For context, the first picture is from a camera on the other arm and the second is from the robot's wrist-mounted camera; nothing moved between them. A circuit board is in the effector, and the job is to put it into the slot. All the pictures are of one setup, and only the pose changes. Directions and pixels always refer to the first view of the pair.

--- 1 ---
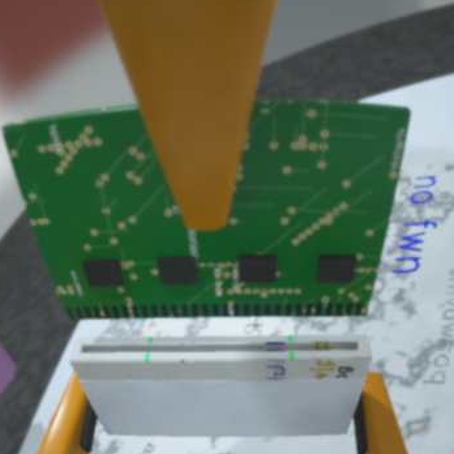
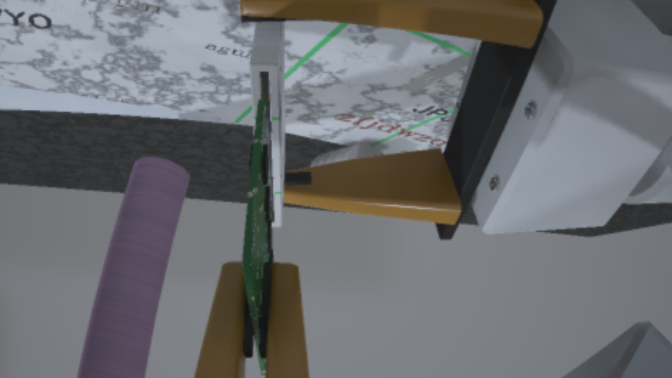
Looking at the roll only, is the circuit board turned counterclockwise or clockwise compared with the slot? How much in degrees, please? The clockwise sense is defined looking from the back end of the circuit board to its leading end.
0°
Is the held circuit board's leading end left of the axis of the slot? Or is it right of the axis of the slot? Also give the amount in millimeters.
0.0 mm
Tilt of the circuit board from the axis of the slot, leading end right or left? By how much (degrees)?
0°
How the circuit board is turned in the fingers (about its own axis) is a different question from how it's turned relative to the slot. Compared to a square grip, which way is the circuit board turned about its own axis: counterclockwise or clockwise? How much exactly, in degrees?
0°
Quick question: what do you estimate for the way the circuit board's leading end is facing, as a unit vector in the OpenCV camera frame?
[0.00, 0.66, 0.75]

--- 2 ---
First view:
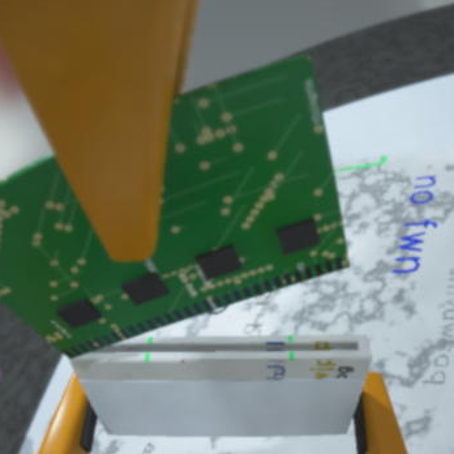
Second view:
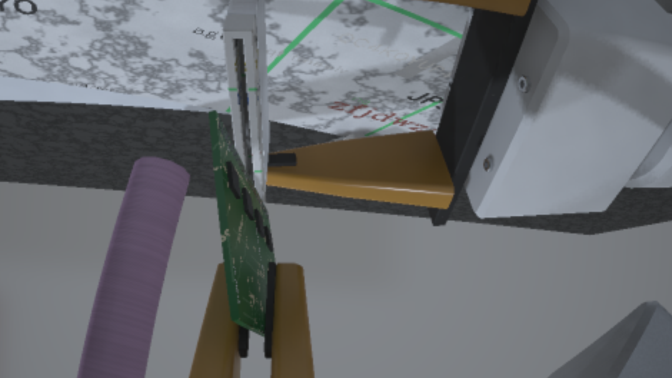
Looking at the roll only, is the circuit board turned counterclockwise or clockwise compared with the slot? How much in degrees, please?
counterclockwise, 9°
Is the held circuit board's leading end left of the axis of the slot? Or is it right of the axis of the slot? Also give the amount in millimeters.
left, 2.8 mm
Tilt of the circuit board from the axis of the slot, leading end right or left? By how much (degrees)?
right, 17°
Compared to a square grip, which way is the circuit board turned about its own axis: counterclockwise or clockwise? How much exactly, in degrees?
counterclockwise, 7°
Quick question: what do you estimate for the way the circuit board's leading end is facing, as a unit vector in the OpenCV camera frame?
[0.26, 0.49, 0.83]

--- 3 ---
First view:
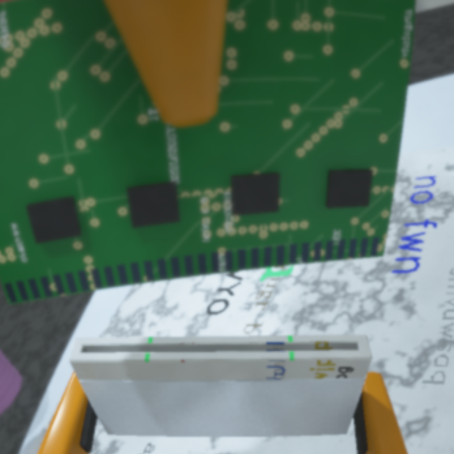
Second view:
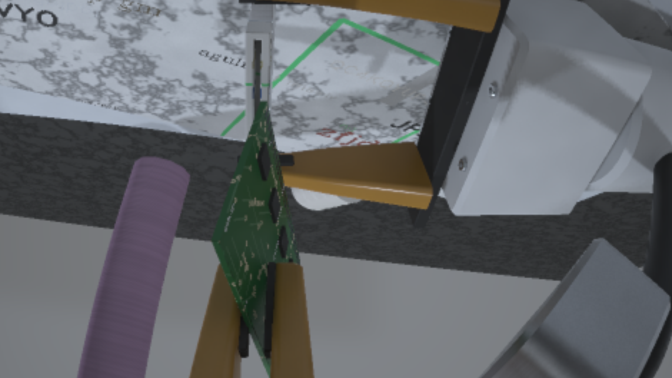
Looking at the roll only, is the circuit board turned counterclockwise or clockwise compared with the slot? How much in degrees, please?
counterclockwise, 11°
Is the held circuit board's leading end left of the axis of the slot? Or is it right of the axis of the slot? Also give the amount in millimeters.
left, 1.8 mm
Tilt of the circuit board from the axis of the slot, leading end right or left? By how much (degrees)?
left, 1°
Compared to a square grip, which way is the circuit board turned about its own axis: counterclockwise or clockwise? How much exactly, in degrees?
counterclockwise, 8°
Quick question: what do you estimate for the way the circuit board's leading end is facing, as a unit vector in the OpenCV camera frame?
[0.00, 0.76, 0.65]

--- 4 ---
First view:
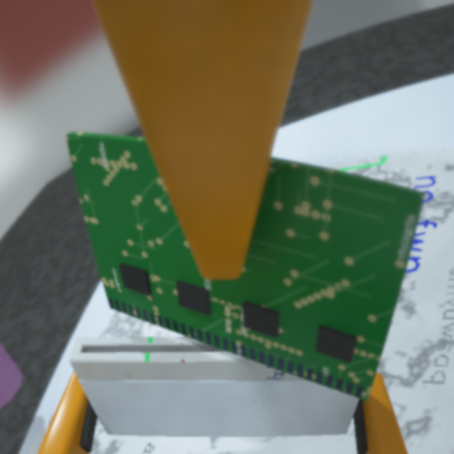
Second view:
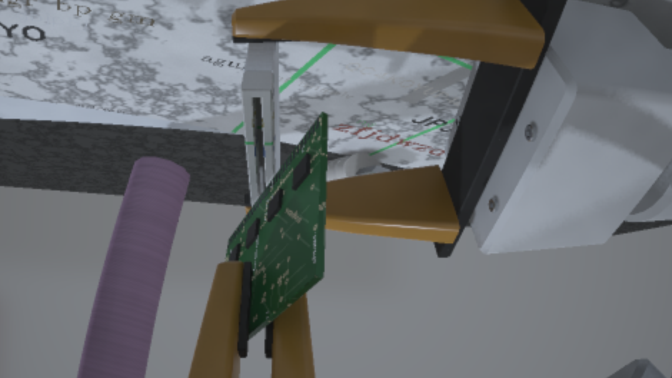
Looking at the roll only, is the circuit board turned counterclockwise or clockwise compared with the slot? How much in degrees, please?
clockwise, 26°
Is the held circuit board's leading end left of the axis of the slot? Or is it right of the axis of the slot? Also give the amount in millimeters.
right, 1.8 mm
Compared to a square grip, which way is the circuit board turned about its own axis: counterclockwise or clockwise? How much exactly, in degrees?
clockwise, 26°
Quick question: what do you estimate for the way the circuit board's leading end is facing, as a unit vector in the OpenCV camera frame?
[0.00, 0.69, 0.72]

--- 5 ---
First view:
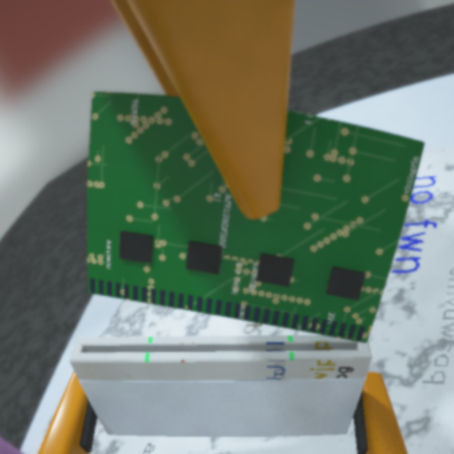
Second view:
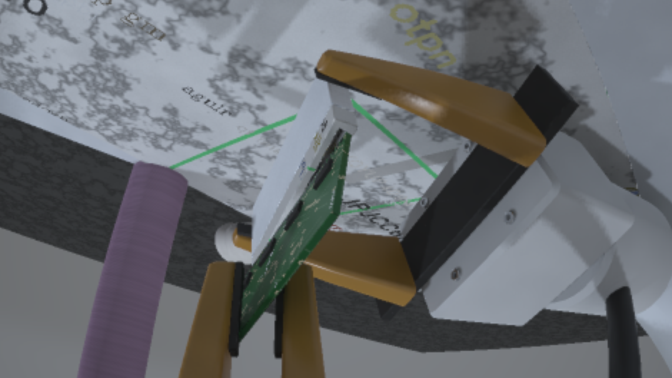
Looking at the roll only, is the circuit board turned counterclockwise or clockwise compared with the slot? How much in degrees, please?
clockwise, 8°
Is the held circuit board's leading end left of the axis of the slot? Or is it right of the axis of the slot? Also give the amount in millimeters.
right, 2.2 mm
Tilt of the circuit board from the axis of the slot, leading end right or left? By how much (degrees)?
left, 10°
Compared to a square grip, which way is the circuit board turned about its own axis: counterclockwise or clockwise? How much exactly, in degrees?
clockwise, 30°
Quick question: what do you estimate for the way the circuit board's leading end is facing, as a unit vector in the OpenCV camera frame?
[-0.15, 0.83, 0.53]
